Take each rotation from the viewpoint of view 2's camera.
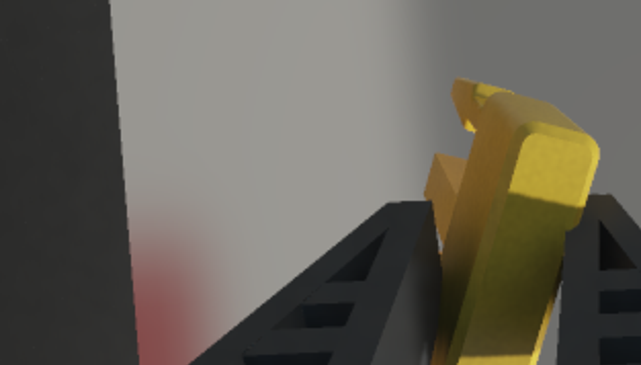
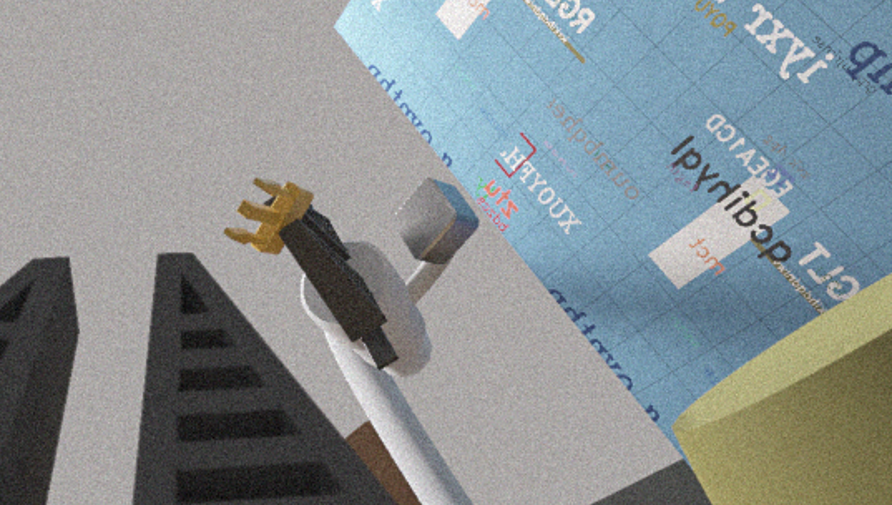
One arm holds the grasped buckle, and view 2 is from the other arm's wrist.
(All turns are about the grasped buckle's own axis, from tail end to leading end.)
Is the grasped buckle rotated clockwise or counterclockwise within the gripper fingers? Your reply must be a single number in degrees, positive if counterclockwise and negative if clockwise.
20
